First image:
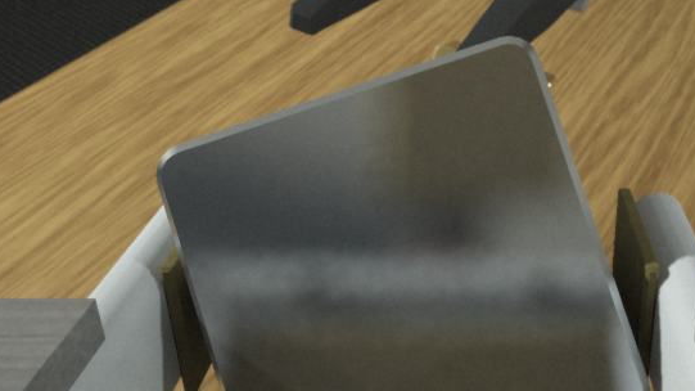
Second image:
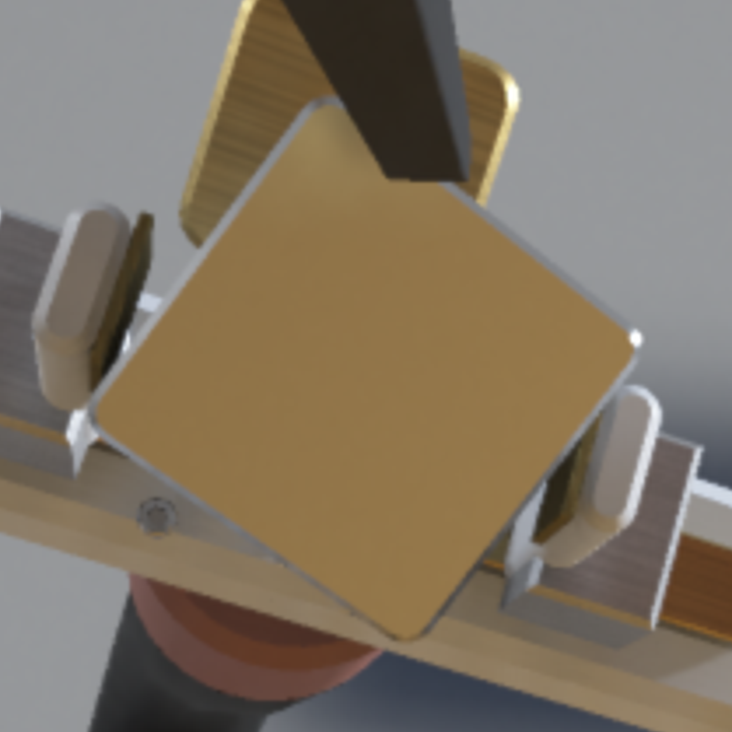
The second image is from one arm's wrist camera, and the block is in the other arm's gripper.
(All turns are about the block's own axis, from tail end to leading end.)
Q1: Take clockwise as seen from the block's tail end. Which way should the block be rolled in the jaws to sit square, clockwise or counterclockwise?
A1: clockwise

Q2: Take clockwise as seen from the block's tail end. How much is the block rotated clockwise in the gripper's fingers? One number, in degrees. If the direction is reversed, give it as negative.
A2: -18
